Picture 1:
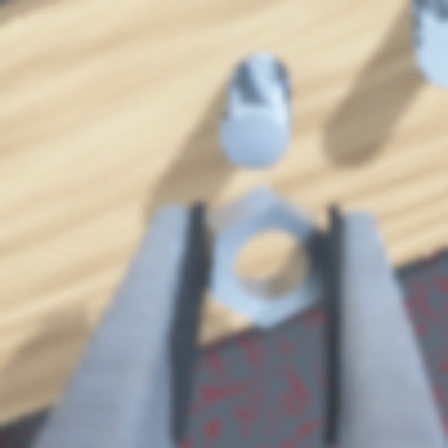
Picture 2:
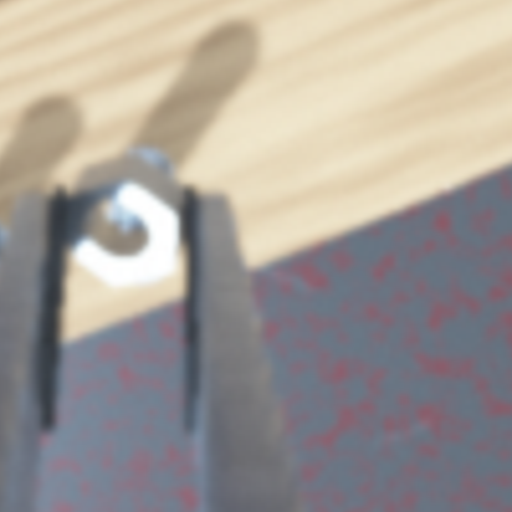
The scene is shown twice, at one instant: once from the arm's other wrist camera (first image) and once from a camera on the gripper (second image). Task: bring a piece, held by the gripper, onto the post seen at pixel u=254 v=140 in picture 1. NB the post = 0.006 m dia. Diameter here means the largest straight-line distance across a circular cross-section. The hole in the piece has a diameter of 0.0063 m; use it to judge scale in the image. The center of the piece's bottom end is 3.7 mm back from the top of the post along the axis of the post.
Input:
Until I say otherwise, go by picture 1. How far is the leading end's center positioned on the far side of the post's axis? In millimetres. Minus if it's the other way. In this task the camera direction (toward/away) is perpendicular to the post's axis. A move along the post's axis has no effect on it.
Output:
+8
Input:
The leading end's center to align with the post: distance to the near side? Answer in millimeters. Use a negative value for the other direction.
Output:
+8
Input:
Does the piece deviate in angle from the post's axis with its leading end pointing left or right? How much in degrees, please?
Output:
15° left
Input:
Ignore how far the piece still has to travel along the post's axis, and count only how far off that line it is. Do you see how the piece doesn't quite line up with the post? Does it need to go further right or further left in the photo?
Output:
It needs to go further left.
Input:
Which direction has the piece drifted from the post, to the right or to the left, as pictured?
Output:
It has drifted to the right.
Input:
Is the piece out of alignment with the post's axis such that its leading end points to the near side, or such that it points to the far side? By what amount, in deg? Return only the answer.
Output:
4° to the far side
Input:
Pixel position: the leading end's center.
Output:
(257, 244)
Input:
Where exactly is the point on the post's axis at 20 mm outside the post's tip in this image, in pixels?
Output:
(244, 235)
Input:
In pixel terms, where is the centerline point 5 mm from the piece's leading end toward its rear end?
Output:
(270, 266)
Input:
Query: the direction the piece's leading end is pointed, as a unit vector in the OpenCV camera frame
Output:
[-0.26, -0.33, 0.91]
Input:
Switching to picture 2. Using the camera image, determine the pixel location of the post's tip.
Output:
(141, 256)
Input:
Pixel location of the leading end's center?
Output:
(135, 201)
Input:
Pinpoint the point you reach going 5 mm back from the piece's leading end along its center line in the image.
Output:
(119, 231)
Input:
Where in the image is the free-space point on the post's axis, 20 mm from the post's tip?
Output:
(137, 383)
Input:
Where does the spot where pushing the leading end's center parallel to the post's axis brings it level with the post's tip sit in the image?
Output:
(136, 180)
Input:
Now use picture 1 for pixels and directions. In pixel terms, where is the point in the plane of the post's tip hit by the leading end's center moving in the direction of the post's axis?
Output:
(258, 227)
